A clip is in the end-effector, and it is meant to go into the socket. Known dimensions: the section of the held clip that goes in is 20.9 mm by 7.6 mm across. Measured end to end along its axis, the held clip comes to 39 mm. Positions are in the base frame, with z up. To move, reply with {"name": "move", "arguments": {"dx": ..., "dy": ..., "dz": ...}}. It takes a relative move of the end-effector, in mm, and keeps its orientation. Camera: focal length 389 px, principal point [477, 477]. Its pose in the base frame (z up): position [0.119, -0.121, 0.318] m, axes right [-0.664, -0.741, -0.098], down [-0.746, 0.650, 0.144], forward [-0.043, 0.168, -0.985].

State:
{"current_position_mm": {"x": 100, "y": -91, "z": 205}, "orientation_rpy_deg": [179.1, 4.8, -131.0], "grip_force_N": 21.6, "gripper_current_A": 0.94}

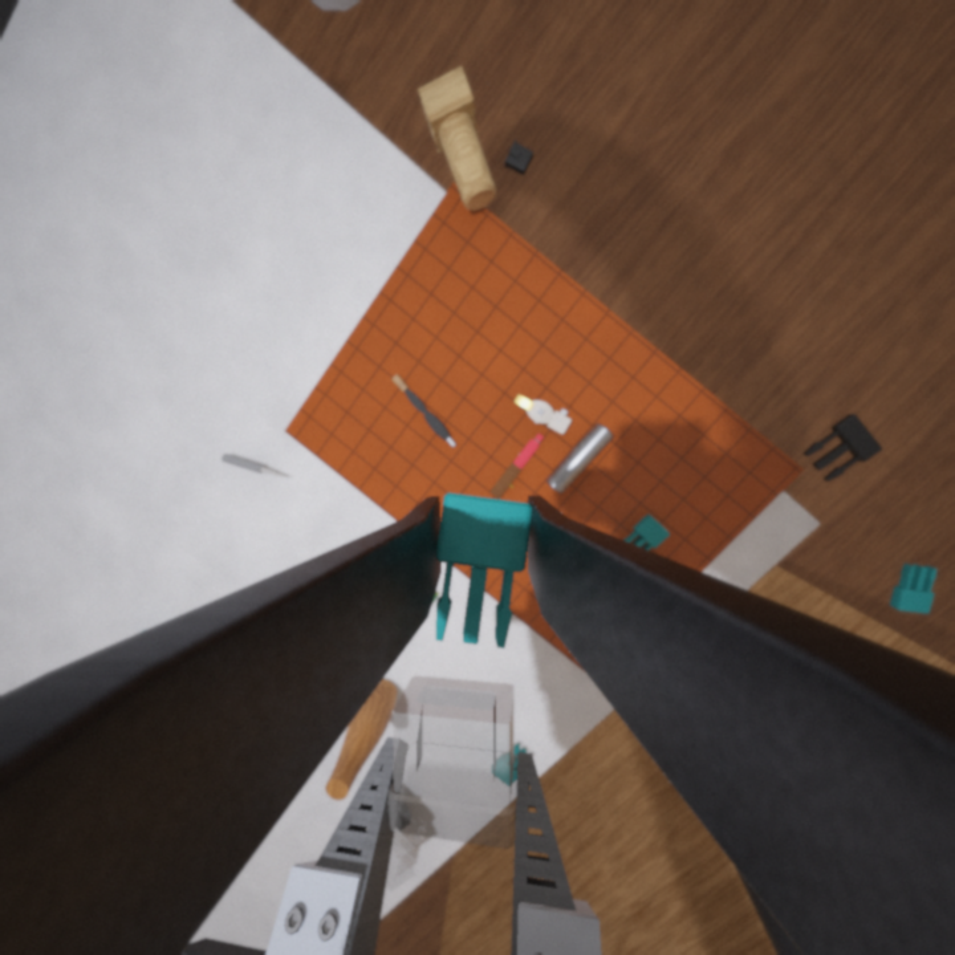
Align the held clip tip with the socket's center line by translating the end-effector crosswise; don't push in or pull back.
{"name": "move", "arguments": {"dx": 2, "dy": 3, "dz": 0}}
